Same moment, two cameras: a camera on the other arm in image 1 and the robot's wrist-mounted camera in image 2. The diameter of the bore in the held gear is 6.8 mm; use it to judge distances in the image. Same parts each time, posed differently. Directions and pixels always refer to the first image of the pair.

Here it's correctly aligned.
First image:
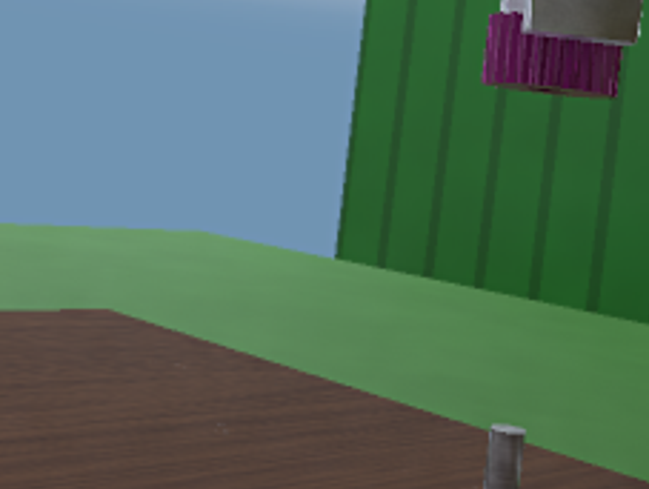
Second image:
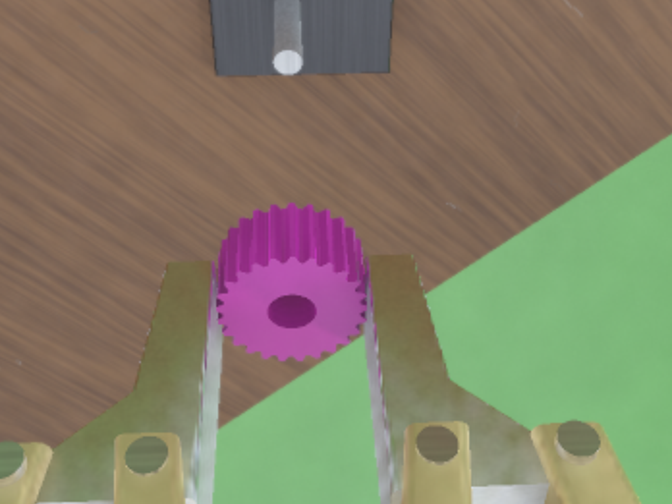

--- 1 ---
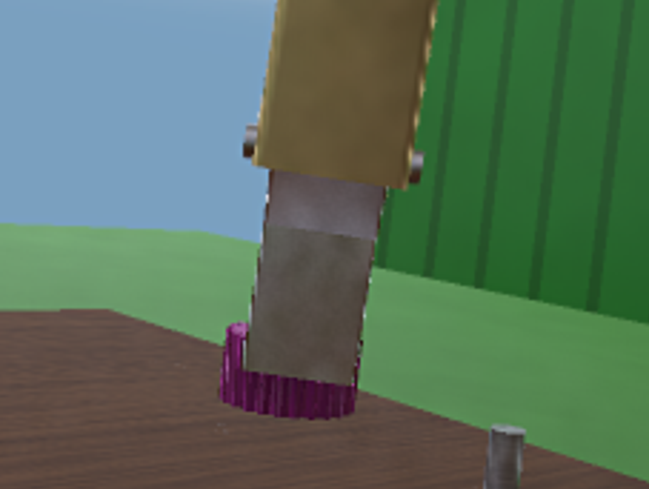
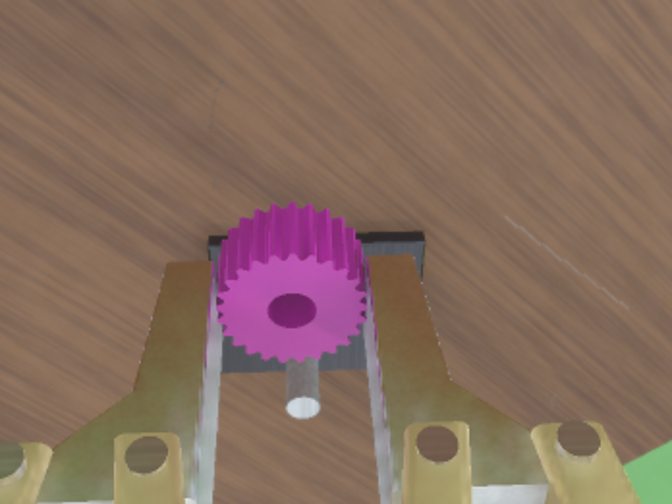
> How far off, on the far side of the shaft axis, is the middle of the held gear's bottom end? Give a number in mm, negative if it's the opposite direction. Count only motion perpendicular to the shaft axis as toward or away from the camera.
-4
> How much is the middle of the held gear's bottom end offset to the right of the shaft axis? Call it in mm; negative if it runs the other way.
-35
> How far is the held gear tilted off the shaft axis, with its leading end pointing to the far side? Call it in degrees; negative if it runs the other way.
0

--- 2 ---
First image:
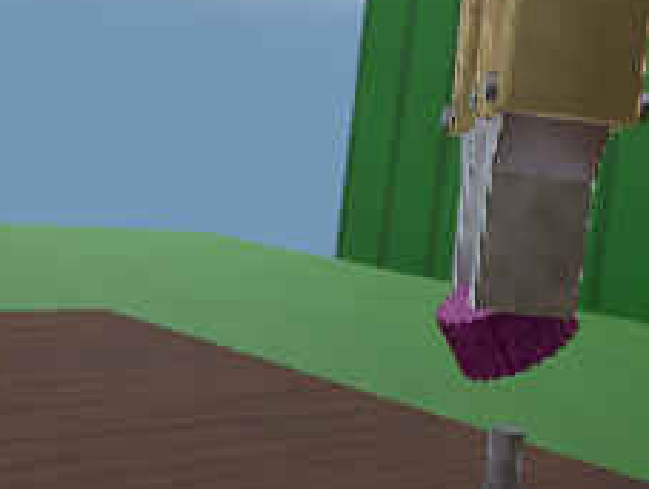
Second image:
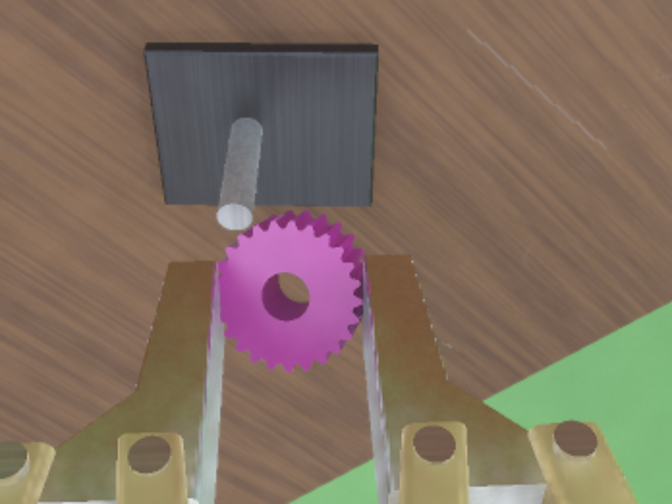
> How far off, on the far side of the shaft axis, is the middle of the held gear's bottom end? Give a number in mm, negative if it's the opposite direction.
11
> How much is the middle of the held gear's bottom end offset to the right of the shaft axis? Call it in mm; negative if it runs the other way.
0
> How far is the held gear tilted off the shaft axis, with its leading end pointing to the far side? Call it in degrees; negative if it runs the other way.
17

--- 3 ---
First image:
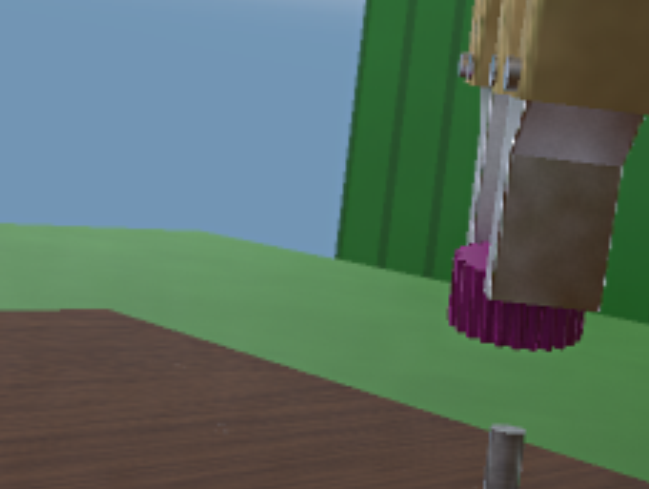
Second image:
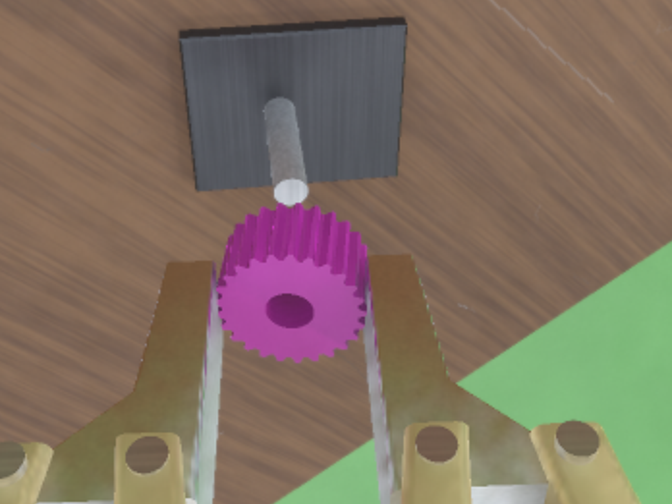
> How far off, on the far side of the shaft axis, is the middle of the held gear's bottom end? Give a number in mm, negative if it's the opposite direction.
-1
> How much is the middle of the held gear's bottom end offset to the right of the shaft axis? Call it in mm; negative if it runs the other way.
-1
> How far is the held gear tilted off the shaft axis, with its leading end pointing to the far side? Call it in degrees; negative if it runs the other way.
11

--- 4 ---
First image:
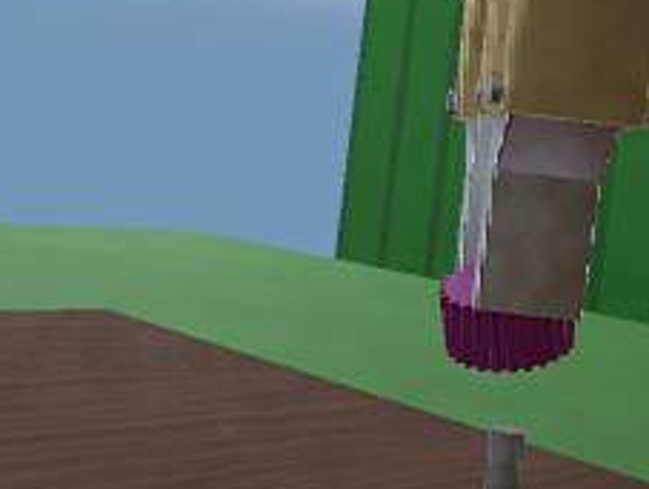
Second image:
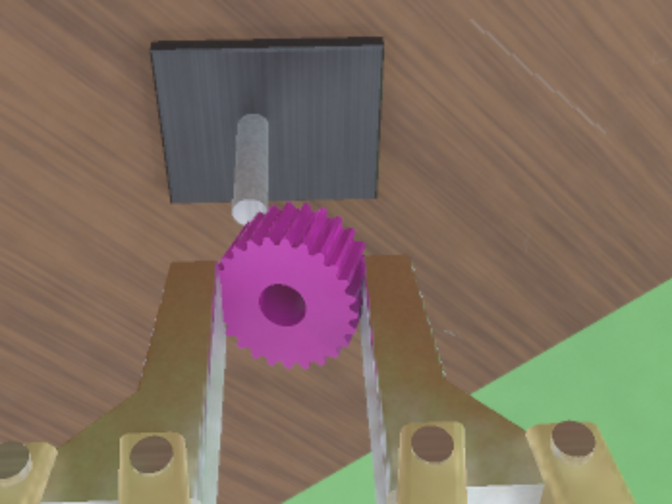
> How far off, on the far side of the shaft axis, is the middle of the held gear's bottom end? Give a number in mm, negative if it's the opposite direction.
8
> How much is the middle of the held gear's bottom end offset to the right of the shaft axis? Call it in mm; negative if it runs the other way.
-1
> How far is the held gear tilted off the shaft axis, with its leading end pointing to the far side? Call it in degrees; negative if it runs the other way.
19
